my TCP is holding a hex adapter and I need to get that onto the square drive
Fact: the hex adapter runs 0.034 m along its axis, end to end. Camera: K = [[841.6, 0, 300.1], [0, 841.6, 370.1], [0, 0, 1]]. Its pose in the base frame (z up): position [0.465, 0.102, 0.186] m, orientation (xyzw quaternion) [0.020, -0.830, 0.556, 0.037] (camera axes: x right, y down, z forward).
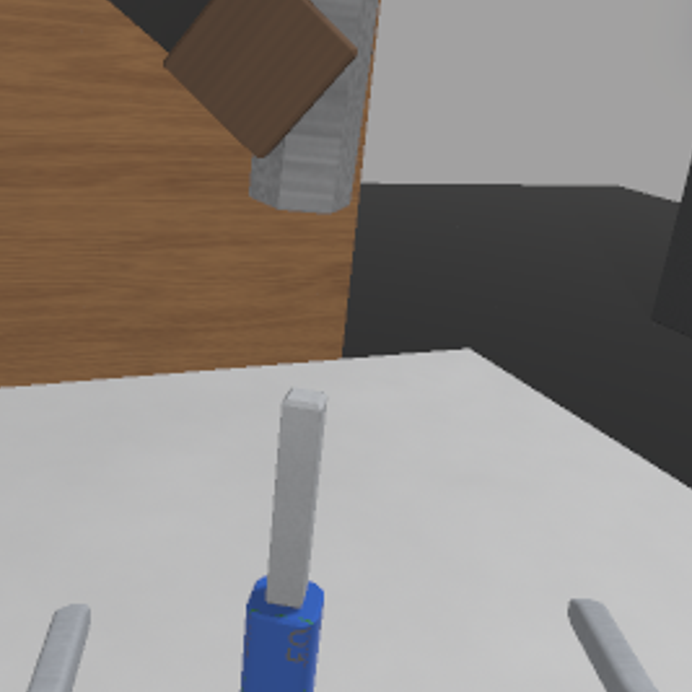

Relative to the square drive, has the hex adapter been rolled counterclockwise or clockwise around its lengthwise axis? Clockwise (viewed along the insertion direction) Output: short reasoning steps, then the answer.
Across its bottom, its midline runs from (251, 197) to (346, 206)
Matched to the square drive, that would run from (253, 194) to (346, 209)
So it's rolled about 17° counterclockwise
Answer: Counterclockwise
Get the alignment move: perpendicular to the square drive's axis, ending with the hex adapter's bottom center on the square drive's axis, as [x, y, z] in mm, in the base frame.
[-3.4, 0.7, 0.0]
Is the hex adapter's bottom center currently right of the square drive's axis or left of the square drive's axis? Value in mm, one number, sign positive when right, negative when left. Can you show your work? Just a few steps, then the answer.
Bottom at (299, 201), square drive at (305, 395)
Gap along the axis ≈ 29.9 mm
Pushed straight on, it lands at (283, 392)
Its miss has a component of 21.9 px left
Scale that way ≈ 6.38 px/mm
Offset = 21.9 / 6.38 = 3.4 mm
Answer: -3.4
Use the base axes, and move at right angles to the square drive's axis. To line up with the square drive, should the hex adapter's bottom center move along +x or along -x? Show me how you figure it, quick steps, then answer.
Move right ≈ 3.4 mm, along [-1.00, 0.04, 0.00]
Move farther from the camera ≈ -0.5 mm, along [-0.04, -1.00, 0.00]
x: 3.4 × -1.0 + -0.5 × -0.04 = -3.4 mm
Answer: -x
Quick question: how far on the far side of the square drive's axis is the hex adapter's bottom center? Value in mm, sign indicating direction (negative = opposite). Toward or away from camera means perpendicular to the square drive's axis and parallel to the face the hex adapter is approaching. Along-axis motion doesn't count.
0.5
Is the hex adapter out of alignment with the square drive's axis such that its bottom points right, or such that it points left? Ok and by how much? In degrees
2 degrees left
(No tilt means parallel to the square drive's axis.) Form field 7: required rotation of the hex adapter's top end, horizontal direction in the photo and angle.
Left, 2°
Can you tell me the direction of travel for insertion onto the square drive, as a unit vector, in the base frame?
[0.00, 0.00, -1.00]
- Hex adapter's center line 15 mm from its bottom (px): (312, 93)
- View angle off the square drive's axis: 66 degrees
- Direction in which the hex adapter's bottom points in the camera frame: [-0.12, 0.91, 0.40]
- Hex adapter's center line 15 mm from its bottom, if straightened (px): (308, 92)
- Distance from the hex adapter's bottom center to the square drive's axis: 3.5 mm
